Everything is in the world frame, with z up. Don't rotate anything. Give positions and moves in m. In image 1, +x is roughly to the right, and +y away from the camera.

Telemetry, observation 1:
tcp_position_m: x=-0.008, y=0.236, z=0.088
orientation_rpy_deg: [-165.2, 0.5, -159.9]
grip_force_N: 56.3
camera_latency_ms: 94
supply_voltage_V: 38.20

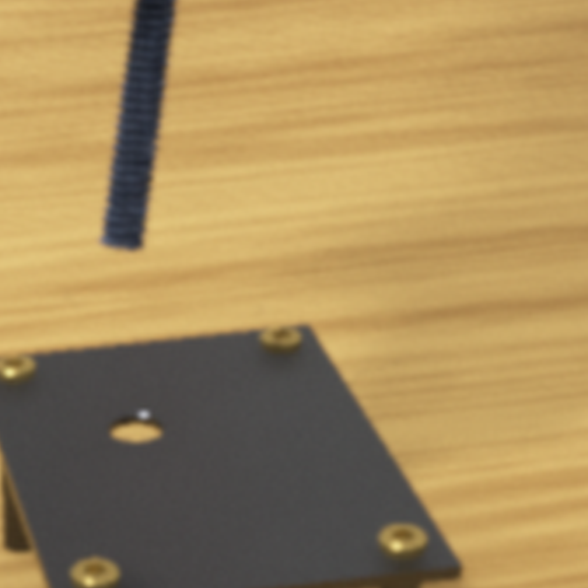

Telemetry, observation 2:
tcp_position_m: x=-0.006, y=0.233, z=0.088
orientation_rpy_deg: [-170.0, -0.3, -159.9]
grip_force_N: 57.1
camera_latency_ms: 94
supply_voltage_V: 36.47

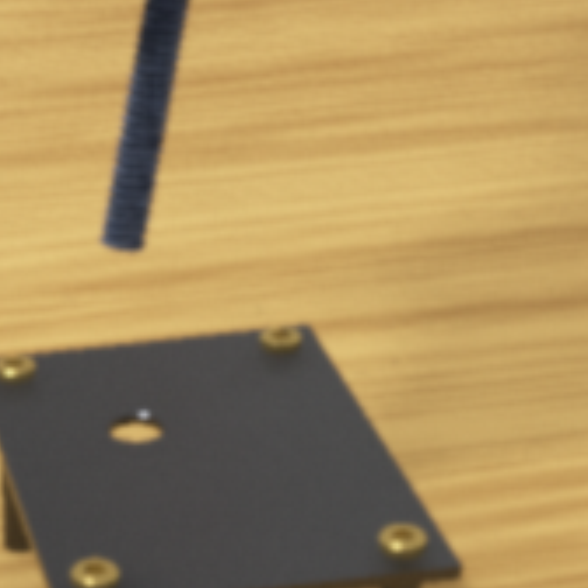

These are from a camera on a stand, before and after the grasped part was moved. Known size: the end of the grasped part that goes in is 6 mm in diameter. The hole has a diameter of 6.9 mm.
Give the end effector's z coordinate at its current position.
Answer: 0.088 m
